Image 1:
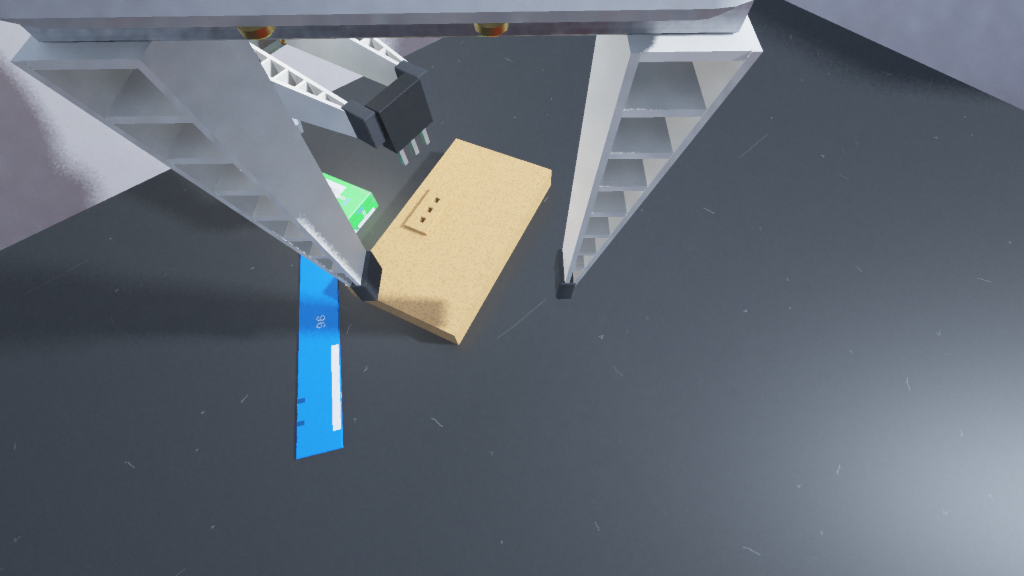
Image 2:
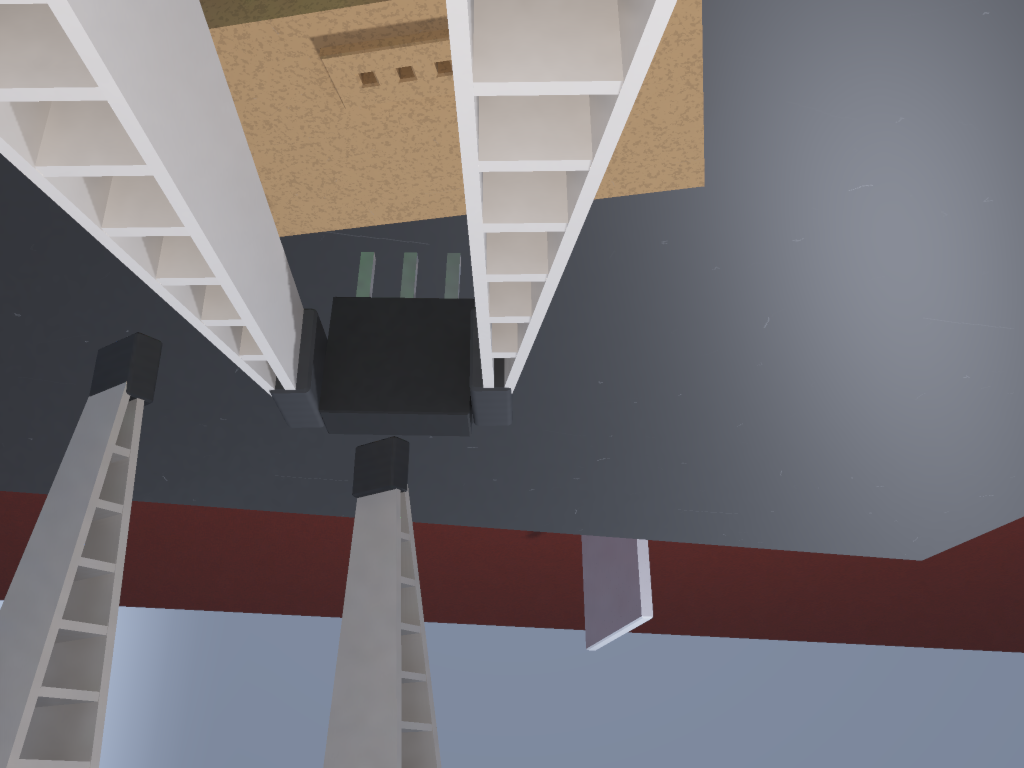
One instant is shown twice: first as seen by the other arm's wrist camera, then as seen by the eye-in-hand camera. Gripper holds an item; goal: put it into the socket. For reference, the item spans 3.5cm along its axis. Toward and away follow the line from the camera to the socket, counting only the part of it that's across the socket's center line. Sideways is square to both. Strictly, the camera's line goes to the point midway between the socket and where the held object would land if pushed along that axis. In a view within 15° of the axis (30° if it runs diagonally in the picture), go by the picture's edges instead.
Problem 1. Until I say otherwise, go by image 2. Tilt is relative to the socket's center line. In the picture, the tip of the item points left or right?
right
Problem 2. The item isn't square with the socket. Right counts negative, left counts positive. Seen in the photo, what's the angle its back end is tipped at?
2°
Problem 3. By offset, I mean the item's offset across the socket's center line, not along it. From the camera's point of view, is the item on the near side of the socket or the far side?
The far side.
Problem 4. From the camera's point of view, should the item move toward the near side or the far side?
Toward the near side.
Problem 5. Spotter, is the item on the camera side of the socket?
No
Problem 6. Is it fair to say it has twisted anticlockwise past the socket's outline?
No
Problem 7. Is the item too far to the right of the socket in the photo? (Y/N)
Y
